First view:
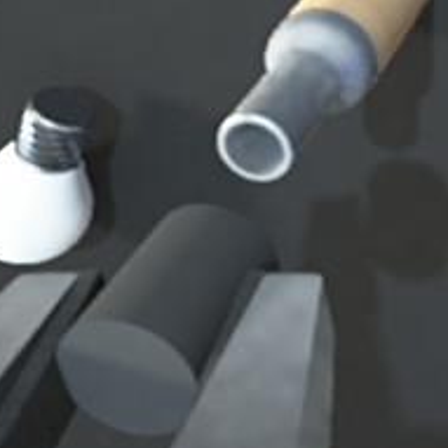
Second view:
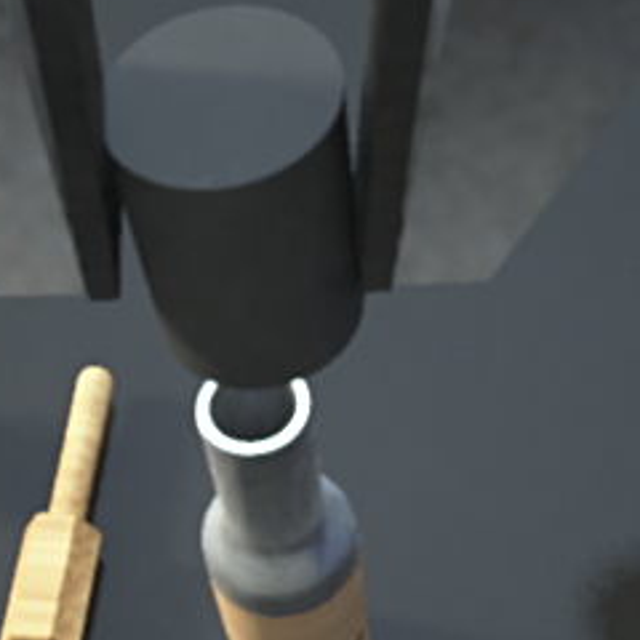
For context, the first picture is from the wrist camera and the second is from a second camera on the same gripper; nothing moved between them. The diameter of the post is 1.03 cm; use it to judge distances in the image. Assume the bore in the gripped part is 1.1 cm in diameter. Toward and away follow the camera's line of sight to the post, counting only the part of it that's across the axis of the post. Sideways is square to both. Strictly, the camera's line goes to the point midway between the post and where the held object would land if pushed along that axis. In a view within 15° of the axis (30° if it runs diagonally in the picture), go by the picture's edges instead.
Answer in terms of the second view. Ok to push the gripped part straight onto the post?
Not yet. Shift the gripped part 2 mm to the left and 4 mm away from the viewer. Then guide it straight on.
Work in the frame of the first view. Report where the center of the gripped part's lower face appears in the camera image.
[218, 257]
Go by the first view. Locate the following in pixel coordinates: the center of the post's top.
[254, 149]
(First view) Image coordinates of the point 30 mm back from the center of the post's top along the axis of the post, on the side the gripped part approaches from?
[148, 286]
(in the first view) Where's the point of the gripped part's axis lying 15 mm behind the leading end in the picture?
[159, 336]
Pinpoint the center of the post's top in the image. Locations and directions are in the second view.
[252, 405]
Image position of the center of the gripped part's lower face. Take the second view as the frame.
[261, 307]
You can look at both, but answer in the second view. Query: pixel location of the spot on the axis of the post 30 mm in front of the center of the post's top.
[206, 174]
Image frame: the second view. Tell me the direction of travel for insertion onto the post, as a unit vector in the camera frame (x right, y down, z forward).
[0.15, 0.48, 0.87]
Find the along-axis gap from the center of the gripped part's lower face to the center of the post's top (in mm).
19 mm
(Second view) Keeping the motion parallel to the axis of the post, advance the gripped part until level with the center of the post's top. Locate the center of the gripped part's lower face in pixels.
[284, 437]
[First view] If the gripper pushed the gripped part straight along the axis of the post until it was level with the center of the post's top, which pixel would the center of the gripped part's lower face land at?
[278, 174]
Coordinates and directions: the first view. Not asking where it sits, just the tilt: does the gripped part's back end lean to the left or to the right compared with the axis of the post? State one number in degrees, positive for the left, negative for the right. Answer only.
+1
